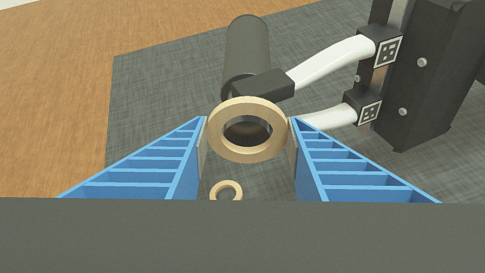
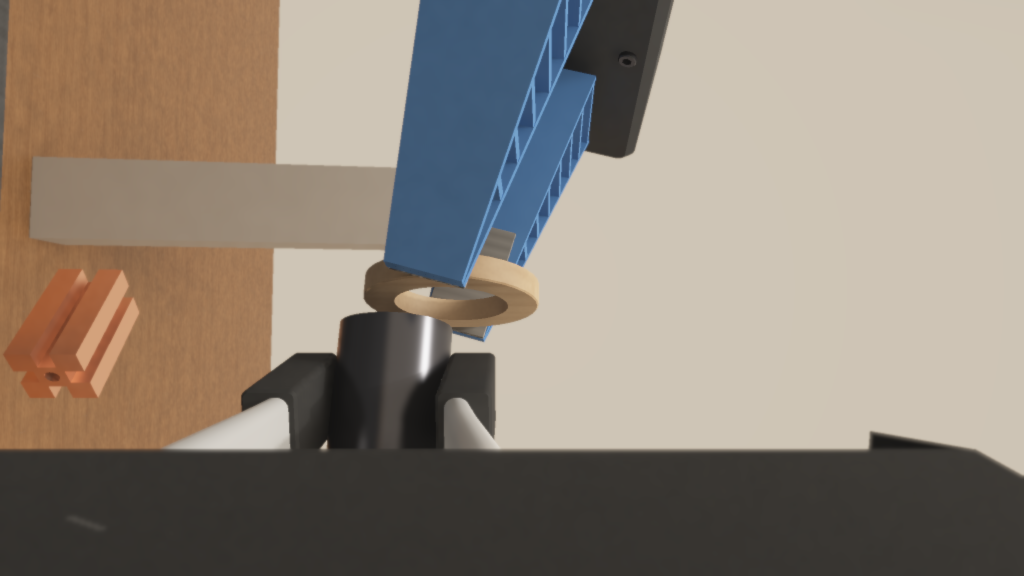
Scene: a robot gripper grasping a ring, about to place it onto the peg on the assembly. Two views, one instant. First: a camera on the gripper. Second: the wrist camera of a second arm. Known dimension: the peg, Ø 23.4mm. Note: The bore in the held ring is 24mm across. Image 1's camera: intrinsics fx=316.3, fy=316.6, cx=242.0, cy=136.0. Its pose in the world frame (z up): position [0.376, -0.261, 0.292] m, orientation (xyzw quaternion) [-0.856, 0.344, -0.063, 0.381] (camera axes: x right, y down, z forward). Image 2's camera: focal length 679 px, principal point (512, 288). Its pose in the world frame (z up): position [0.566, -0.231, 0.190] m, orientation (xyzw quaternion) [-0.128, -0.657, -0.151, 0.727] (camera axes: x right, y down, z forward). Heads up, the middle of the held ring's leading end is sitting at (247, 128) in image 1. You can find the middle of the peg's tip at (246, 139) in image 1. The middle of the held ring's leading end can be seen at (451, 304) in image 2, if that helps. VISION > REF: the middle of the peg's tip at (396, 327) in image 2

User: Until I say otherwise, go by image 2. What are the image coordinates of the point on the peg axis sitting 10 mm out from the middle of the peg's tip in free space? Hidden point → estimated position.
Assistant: (400, 282)
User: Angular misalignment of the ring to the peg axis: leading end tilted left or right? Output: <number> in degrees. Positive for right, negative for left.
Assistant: 0
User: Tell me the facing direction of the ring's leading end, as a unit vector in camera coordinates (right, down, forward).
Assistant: [-0.02, 0.95, -0.31]
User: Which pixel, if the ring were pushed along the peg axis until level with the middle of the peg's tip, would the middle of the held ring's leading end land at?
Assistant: (450, 327)
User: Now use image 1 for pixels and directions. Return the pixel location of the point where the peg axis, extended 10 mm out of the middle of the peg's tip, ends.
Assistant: (246, 153)
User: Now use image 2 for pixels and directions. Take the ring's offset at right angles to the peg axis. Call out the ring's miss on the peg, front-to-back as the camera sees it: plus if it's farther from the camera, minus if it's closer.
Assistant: -3 mm
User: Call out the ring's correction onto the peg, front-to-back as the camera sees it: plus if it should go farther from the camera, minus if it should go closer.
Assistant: +3 mm
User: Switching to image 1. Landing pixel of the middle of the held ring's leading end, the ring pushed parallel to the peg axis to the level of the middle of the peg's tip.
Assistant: (247, 121)
